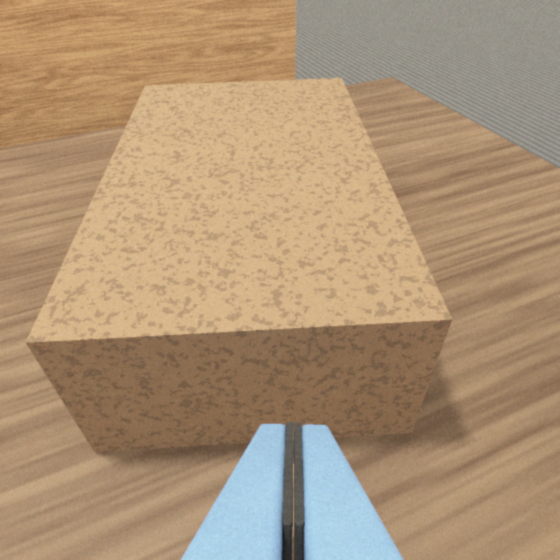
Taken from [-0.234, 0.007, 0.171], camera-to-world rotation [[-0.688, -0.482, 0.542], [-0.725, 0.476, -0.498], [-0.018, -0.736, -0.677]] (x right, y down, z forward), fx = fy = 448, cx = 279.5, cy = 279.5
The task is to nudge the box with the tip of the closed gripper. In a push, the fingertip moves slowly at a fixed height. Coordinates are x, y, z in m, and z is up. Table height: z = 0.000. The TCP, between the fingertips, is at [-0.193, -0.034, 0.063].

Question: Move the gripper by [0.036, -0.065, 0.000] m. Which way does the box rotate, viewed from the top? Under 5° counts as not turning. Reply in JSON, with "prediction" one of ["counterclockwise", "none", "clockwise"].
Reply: {"prediction": "counterclockwise"}
